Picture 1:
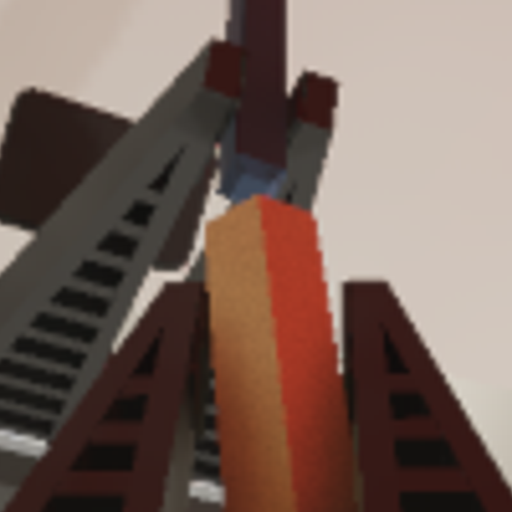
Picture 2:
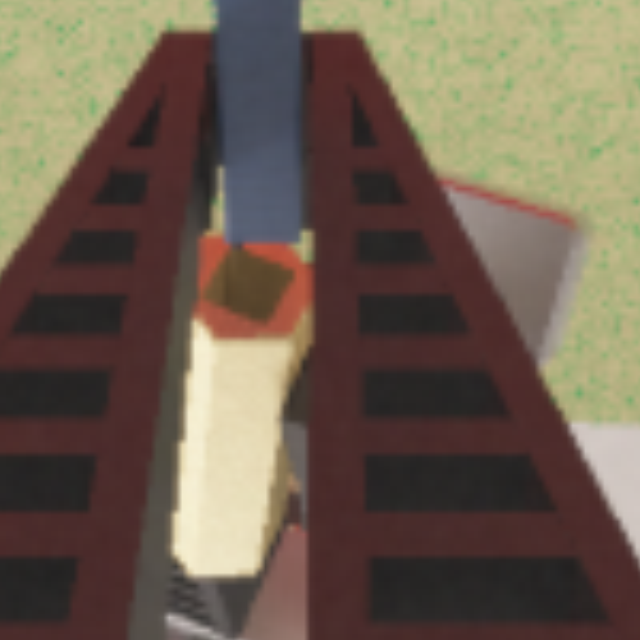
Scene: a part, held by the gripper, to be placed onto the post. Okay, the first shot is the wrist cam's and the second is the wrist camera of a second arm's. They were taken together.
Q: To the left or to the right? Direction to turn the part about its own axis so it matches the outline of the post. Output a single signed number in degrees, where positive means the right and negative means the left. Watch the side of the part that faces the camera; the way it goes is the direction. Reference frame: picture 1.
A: 26

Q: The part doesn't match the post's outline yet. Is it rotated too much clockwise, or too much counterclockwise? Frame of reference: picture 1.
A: It's rotated too much counterclockwise.

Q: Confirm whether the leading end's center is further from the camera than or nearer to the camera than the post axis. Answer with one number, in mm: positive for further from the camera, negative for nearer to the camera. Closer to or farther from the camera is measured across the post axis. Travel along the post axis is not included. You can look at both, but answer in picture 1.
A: 1

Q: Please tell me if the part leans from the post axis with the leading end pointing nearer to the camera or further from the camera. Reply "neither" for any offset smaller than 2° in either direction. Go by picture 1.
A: neither

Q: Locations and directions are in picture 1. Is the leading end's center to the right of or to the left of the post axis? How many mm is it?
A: 1 mm right

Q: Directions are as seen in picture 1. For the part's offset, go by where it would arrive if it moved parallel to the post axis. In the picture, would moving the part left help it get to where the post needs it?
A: Yes

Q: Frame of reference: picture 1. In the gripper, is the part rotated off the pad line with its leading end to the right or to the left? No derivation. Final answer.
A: Left

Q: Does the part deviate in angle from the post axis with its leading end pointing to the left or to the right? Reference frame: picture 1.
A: Left

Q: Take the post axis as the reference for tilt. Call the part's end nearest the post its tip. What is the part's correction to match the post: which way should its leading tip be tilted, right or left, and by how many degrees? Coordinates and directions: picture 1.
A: Right, 5 degrees
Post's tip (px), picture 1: (251, 190)
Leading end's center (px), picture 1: (261, 242)
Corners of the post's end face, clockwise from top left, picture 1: (238, 165), (281, 180), (263, 214), (221, 199)
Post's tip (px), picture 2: (262, 224)
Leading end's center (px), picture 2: (248, 284)
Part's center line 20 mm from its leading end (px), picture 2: (234, 402)
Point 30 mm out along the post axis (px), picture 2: (266, 412)
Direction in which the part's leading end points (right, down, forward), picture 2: [0.10, -0.65, -0.75]
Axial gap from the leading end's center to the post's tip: 8 mm
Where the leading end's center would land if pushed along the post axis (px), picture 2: (246, 225)
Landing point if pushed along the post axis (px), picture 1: (262, 194)

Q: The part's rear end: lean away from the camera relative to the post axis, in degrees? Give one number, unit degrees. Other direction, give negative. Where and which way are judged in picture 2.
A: 1
